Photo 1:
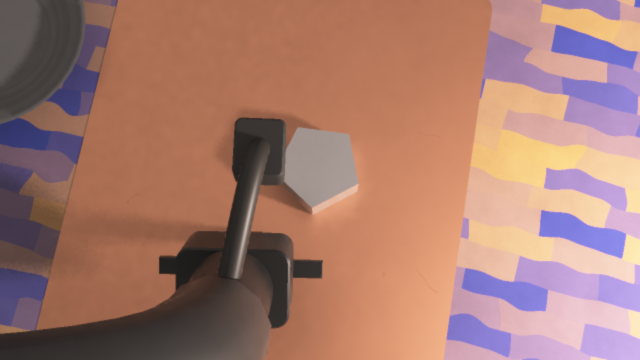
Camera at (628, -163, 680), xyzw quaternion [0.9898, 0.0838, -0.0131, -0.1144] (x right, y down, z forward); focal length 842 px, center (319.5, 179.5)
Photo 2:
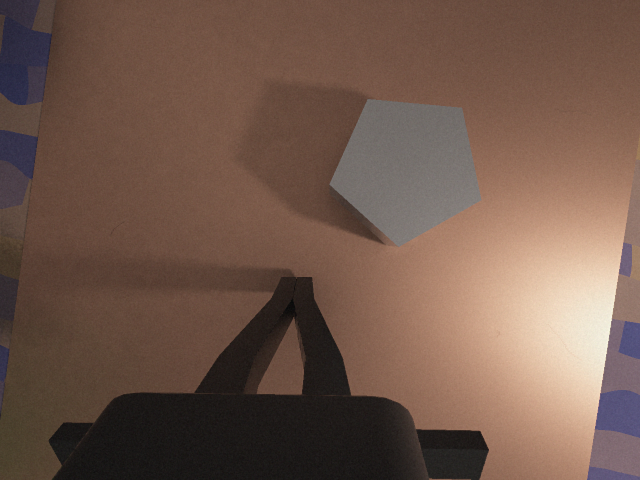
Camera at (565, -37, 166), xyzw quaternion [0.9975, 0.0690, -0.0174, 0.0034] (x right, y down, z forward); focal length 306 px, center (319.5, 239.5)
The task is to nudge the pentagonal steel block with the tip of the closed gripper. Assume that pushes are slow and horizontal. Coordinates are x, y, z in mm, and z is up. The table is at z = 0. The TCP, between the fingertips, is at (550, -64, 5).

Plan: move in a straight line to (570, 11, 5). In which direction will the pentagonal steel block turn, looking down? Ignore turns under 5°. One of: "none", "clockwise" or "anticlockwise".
clockwise

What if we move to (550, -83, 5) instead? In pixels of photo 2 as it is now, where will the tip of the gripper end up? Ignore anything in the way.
(292, 322)

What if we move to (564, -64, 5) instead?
(323, 290)
